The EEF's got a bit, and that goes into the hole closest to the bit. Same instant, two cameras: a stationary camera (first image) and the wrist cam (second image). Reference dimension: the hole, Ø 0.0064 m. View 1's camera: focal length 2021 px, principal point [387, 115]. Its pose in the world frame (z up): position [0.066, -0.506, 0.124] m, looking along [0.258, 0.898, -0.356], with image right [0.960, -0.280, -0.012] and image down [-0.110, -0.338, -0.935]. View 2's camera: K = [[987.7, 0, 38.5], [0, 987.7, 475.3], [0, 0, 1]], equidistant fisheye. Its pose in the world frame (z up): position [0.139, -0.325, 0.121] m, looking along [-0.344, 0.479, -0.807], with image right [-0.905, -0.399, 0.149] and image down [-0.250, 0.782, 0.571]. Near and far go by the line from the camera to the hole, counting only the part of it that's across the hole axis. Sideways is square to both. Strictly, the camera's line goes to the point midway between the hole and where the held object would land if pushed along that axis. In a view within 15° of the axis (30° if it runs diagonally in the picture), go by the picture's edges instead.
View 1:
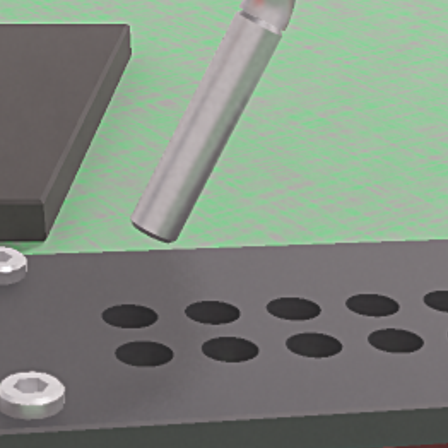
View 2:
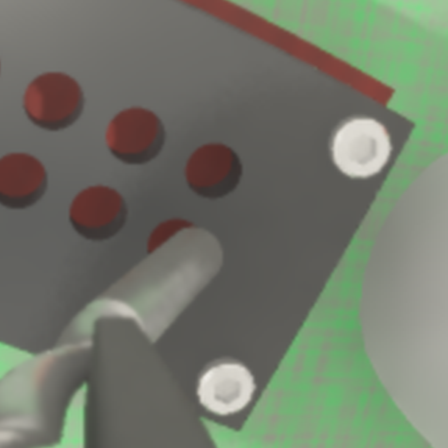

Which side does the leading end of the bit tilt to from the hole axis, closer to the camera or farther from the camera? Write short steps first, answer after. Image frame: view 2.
Leading end at [196, 253]
30 mm back along its center line: [93, 351]
If it were straight, that would be at [276, 394]
The difference has a component of 103.7 px closer to the camera
At about 11.81 px/mm, that's 103.7 / 11.81 = 8.8 mm
Its tail end leans asin(8.8 / 30) = 17° that way, so its leading end points farther from the camera
=> Farther

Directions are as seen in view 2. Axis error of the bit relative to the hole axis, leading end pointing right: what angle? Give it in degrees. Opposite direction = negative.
20

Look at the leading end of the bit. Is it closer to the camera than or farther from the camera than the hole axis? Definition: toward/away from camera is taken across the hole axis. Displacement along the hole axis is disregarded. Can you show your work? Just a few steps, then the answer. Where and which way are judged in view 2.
View 2: leading end at [196, 253], hole at [175, 245]
View 1: leading end at [151, 233], hole at [129, 316]
Let g be the gap along the axis, d the offset away from view 2's camera, and s the offset to the right in view 2
s ≈ 1.5 mm
In view 2 it looks 1.7 mm out along the axis: 0.38 g + 0.92 d - 0.02 s = 1.7
In view 1 it looks 9.2 mm out along the axis: 0.9 g + 0.18 d - 0.39 s = 9.2
Solving: g = 11.4 mm, d = -2.8 mm
=> Closer
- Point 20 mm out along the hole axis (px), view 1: [137, 152]
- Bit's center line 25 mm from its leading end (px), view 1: [254, 33]
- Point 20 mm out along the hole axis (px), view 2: [213, 316]
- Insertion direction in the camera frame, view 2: [-0.06, -0.54, 0.84]
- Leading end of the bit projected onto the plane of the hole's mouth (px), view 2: [175, 218]
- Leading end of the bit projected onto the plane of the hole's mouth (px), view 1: [146, 326]
